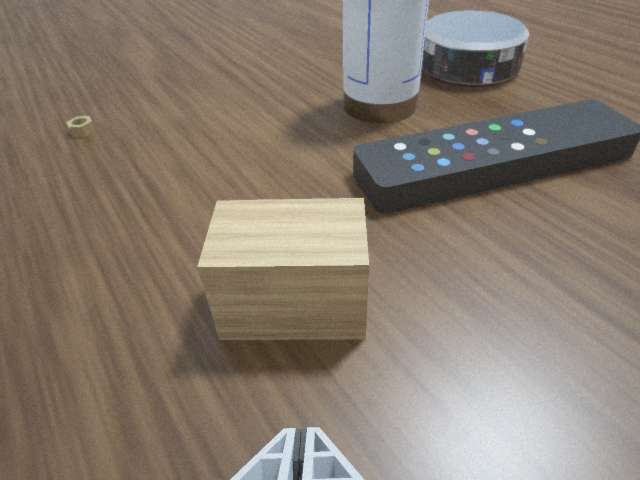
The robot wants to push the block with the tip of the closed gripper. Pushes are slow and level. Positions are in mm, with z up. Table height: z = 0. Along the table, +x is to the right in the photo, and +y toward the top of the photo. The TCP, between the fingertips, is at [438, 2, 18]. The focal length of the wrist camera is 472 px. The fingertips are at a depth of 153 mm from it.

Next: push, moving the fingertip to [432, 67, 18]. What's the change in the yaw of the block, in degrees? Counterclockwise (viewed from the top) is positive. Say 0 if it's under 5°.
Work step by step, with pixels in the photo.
The push goes from [301, 438] to [293, 288].
In the photo, it goes mostly up.
The center of mass is at [291, 269]. Projected to the push's height, it's at [291, 276].
The push's line passes through the center of mass.
Pushing up, through the center of mass, slides it with almost no turn.
Answer: 0
